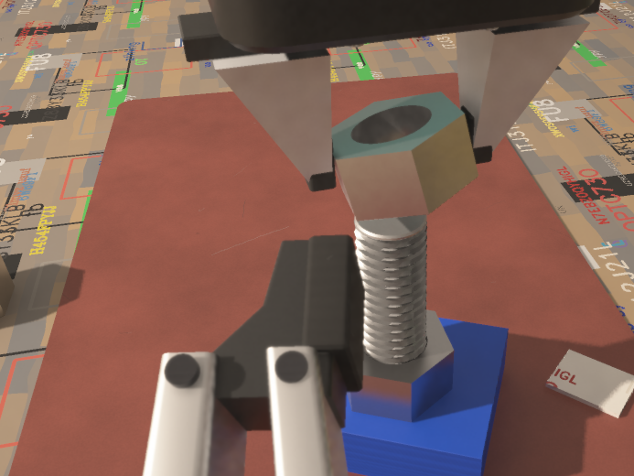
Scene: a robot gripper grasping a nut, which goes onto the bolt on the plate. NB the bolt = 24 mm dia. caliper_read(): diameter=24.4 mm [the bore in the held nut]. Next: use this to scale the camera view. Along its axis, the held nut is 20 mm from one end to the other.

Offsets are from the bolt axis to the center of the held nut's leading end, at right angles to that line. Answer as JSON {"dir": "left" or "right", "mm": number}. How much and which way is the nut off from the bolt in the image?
{"dir": "right", "mm": 5.8}

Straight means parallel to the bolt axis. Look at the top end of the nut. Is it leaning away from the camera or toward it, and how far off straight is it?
Away from the camera, 3.8 degrees

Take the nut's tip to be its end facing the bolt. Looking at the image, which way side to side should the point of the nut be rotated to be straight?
Left
